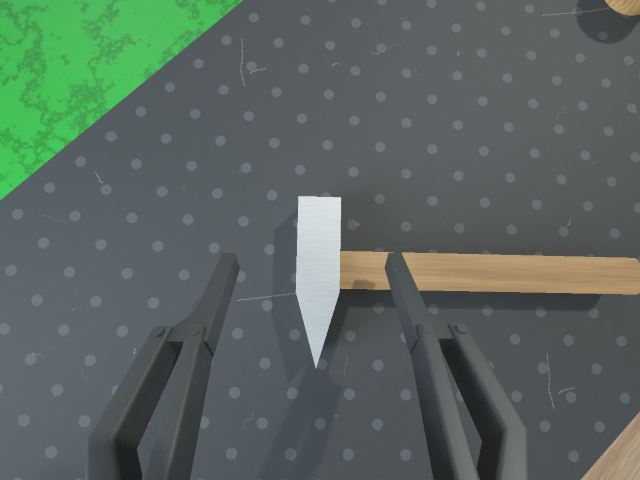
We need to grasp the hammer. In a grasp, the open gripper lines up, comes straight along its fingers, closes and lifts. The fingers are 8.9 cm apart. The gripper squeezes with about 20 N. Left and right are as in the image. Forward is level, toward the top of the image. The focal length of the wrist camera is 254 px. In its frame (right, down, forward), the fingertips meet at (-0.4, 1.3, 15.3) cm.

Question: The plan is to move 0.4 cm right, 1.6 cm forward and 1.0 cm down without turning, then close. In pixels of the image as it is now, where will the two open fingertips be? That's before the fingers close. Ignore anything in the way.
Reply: (249, 235) and (387, 235)

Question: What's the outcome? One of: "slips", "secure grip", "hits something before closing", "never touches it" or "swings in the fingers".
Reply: secure grip
